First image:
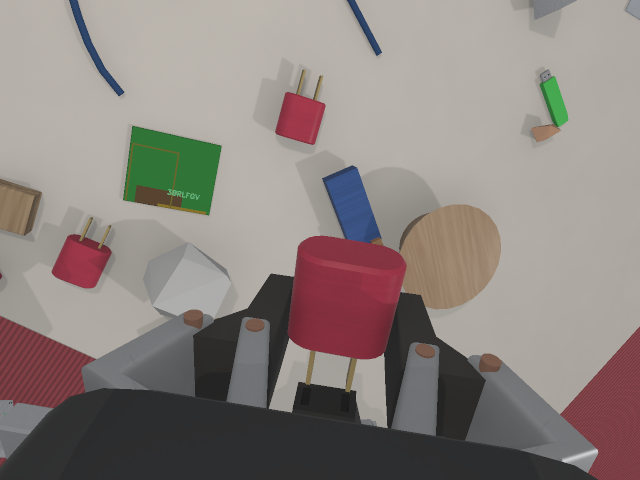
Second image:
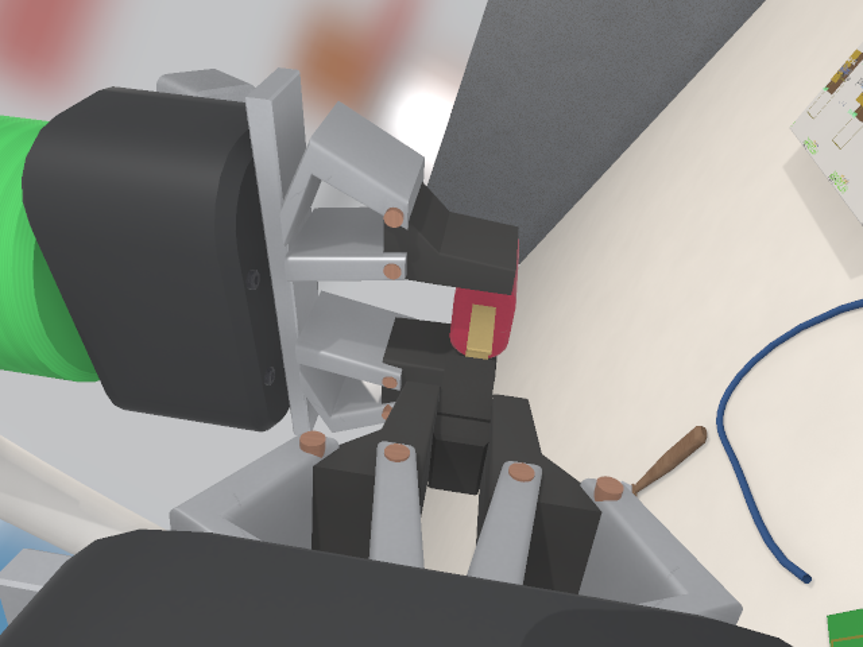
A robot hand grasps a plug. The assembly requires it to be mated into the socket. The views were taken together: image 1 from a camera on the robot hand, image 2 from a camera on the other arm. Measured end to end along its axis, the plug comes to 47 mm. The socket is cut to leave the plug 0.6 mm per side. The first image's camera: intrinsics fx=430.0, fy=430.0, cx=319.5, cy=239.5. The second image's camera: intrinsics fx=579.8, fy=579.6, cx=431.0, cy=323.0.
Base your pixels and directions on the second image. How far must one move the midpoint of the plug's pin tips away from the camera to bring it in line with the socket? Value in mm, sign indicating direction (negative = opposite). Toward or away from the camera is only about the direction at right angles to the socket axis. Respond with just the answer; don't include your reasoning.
0

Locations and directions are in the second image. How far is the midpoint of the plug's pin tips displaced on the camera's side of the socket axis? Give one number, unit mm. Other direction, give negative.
0

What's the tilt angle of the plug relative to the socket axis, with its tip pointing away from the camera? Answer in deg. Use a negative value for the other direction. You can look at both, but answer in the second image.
2
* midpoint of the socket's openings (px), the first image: [325, 399]
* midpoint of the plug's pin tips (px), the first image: [328, 381]
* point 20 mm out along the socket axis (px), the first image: [332, 350]
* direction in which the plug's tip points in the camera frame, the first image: [-0.13, 0.89, 0.43]
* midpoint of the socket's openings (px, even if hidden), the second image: [467, 385]
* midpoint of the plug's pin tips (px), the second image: [475, 369]
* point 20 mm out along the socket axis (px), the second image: [473, 332]
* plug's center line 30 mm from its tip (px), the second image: [484, 295]
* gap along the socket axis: 6 mm
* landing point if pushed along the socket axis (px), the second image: [473, 385]
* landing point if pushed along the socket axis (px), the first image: [326, 395]
